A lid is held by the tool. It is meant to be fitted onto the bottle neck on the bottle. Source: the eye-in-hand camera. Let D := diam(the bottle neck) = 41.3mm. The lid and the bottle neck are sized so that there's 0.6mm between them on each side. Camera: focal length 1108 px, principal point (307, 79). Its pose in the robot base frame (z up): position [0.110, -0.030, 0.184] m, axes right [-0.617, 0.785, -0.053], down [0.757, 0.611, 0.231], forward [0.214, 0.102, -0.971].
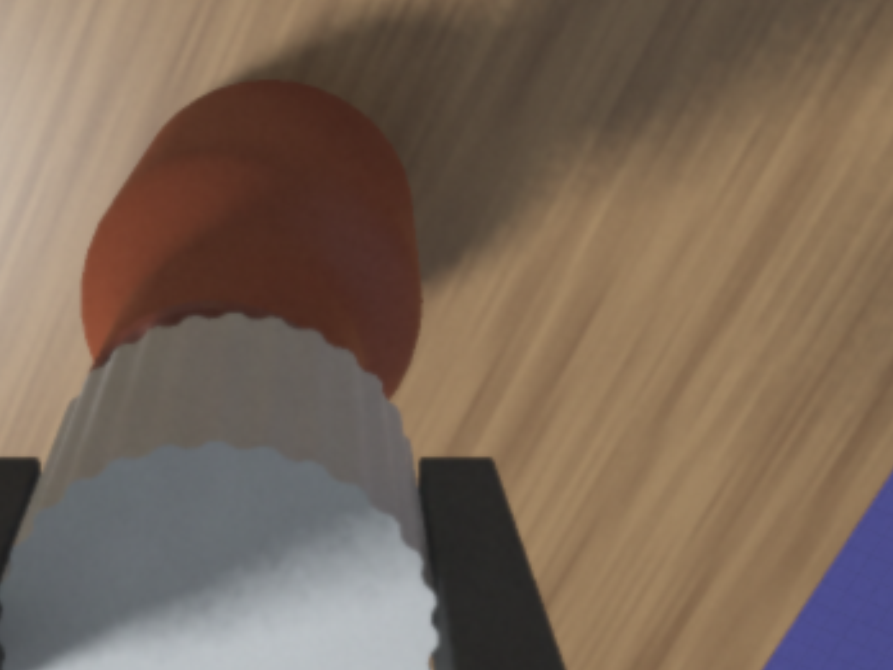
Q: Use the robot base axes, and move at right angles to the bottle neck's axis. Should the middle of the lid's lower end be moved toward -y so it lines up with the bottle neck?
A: Yes
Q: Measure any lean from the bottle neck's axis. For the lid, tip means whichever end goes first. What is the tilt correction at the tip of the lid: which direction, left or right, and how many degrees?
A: Right, 3°
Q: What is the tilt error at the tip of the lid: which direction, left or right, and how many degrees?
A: Left, 3°
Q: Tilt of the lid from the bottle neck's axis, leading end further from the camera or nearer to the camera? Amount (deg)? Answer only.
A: 1° nearer
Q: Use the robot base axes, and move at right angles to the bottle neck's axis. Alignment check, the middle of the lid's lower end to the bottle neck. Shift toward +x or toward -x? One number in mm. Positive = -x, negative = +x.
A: -2.0
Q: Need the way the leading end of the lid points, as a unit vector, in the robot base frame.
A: [0.01, -0.06, -1.00]
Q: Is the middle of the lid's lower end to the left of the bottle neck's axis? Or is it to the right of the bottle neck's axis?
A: Right
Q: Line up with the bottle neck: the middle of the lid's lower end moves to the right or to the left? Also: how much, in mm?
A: 3.3 mm left
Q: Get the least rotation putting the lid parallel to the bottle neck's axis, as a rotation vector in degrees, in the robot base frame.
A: [4, 0, 0]
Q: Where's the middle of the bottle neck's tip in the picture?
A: (218, 437)
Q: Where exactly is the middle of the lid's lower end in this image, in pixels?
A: (233, 476)
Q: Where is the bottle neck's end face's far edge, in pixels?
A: (192, 554)
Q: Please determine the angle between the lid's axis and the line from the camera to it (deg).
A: 35
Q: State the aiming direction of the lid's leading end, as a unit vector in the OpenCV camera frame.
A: [0.00, -0.26, 0.97]
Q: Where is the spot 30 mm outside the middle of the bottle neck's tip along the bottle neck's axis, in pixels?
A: (184, 577)
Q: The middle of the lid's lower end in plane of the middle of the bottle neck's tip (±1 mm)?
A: No
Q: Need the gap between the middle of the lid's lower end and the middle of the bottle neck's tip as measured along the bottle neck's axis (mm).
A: 9.6
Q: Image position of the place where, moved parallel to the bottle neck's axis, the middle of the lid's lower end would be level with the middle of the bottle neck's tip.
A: (241, 437)
